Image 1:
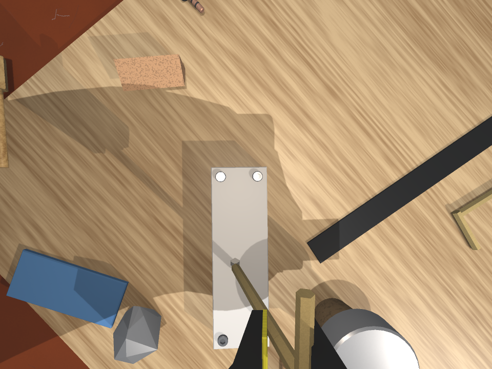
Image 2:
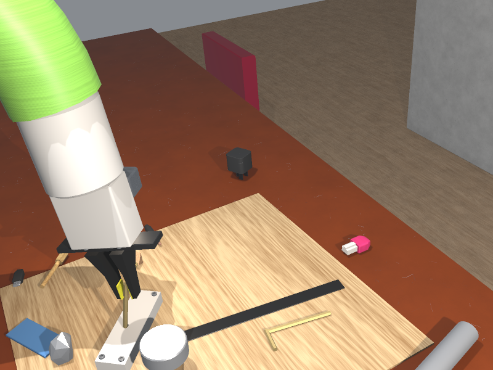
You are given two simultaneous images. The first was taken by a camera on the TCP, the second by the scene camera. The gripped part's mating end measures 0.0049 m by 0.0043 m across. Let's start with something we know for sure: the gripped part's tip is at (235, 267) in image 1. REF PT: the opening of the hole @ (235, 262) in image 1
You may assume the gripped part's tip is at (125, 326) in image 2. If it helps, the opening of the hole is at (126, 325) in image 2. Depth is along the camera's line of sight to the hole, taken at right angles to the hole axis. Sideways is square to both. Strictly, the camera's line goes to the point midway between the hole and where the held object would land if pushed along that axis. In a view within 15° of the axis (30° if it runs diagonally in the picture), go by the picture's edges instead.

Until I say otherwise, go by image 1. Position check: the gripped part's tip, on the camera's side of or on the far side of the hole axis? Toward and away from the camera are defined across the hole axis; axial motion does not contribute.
far side

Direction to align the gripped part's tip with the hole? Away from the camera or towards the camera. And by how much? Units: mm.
towards, 2.3 mm

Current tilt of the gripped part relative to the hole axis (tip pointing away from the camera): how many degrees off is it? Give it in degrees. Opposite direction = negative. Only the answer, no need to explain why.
-5

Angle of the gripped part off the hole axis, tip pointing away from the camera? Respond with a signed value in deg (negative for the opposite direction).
-5

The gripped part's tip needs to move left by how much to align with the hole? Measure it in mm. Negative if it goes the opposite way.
0.2

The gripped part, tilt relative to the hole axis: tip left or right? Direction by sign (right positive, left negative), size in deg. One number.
-15

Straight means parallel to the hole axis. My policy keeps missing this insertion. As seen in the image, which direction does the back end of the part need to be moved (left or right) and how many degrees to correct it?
Left, 15 degrees
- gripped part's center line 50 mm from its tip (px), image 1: (271, 327)
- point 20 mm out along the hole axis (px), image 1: (234, 277)
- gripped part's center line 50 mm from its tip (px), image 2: (125, 296)
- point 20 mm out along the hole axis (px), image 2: (122, 311)
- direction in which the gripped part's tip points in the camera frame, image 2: [-0.15, 0.76, 0.63]
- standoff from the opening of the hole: 0.7 mm
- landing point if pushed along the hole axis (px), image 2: (125, 327)
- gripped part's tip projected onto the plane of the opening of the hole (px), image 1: (235, 266)

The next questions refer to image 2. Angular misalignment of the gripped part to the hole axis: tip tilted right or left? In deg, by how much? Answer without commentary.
left, 9°

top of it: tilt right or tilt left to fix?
left
